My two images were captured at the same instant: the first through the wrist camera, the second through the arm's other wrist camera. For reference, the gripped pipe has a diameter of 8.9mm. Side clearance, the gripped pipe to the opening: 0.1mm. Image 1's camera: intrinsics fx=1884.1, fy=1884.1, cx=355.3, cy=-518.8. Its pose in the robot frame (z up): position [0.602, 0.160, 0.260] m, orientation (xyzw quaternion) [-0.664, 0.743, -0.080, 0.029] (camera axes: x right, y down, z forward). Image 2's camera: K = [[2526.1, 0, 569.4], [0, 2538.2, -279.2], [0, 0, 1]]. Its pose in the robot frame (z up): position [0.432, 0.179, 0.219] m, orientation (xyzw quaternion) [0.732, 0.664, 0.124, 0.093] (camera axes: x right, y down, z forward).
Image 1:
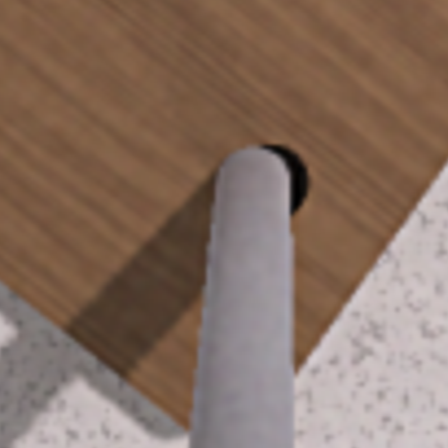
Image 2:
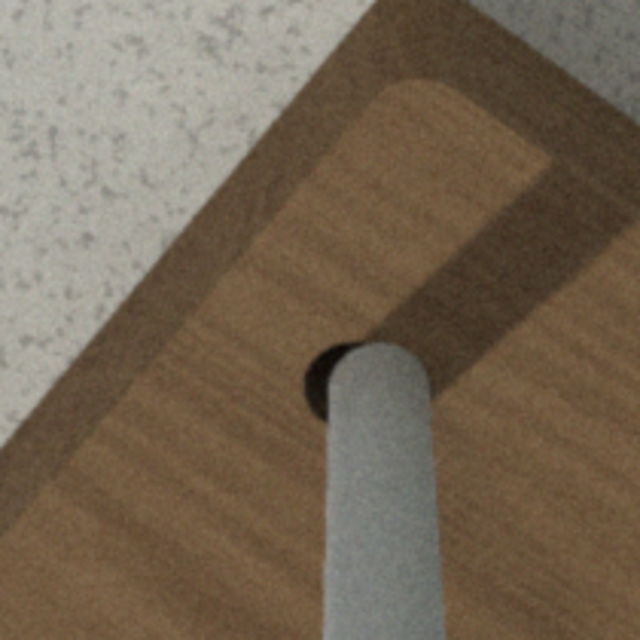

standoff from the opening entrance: 0.6 mm
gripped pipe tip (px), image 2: [379, 389]
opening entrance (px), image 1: [271, 183]
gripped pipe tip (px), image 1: [253, 184]
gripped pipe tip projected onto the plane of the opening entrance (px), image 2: [379, 386]
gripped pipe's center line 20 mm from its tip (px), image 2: [381, 503]
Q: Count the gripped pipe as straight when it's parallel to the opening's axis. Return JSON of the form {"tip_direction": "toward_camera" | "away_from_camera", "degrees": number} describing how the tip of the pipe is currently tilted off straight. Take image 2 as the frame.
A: {"tip_direction": "away_from_camera", "degrees": 6}
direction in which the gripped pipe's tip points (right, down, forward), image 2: [-0.08, -0.20, 0.98]
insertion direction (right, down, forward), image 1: [-0.06, 0.16, 0.99]
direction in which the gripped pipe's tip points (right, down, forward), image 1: [-0.04, 0.05, 1.00]
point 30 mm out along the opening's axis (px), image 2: [344, 599]
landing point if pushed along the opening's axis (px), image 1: [253, 183]
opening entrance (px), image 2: [354, 386]
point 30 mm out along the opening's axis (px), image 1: [277, 243]
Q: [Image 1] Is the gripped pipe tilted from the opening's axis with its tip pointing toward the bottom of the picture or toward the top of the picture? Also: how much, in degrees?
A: 6° up
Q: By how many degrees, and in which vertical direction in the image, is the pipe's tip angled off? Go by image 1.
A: 6° up
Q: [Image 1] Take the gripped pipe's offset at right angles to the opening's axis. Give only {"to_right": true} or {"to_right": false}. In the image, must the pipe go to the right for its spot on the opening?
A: {"to_right": true}
